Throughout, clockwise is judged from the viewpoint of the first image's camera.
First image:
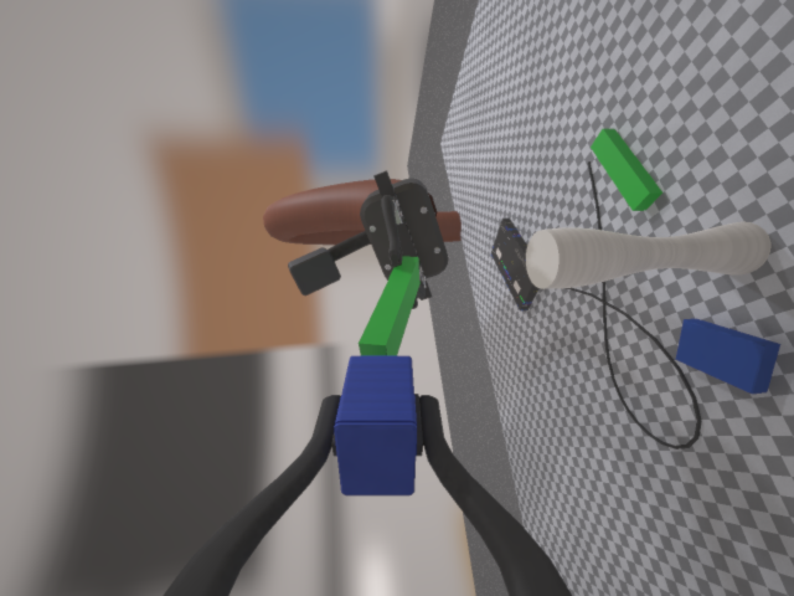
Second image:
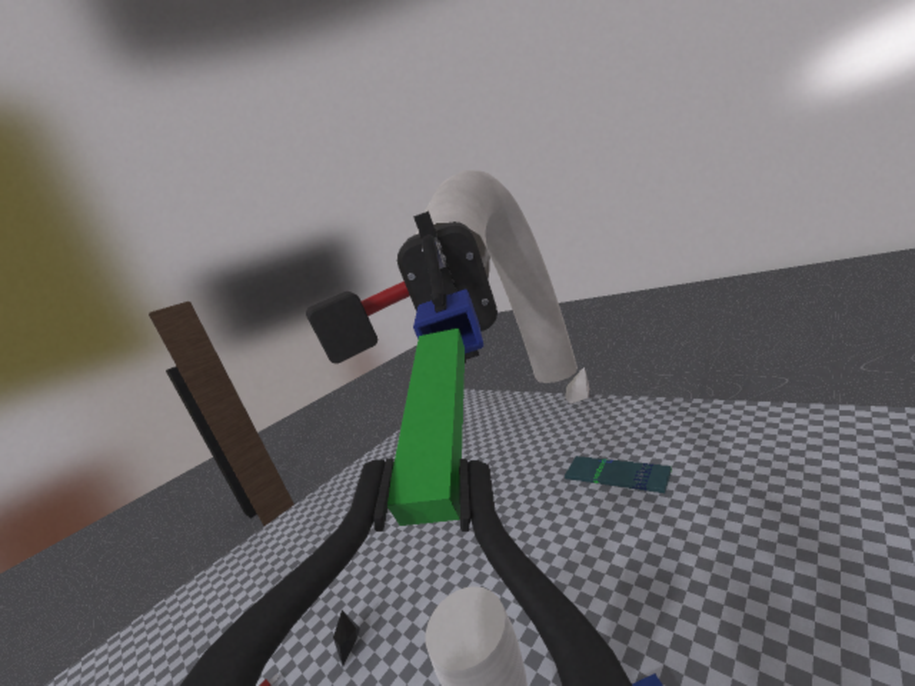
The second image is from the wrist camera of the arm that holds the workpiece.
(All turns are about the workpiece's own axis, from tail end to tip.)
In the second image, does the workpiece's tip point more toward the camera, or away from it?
Away

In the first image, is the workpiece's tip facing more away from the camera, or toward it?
Toward

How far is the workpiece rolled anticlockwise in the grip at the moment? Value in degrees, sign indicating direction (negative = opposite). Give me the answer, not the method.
-16.5

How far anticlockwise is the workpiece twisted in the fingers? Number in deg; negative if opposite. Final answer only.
-16.5
